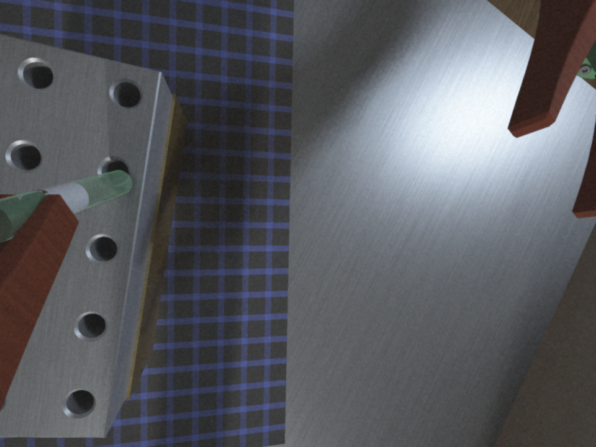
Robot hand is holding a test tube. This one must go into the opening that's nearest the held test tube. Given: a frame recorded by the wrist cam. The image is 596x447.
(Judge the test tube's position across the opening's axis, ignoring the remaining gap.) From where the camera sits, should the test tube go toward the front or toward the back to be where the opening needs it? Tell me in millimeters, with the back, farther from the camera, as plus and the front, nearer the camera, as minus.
+4.7 mm

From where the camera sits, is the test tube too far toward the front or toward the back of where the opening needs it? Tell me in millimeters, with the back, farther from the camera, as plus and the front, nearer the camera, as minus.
-4.7 mm

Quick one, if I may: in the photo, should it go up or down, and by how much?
Up, 3.7 mm

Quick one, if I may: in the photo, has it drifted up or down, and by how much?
Down, 3.7 mm

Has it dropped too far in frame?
Yes

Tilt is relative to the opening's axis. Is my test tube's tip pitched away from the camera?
No.

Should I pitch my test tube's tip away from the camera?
Yes.

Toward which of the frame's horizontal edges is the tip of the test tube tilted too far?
Toward the top edge

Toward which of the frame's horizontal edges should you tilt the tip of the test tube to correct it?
Toward the bottom edge

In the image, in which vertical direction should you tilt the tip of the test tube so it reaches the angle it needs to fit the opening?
Down
